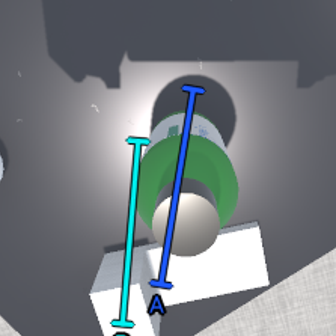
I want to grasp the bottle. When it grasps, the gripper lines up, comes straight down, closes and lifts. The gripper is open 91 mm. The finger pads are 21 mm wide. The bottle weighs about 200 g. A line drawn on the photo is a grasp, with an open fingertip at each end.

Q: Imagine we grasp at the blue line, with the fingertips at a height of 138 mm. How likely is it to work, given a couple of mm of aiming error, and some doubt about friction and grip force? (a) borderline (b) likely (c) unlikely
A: b
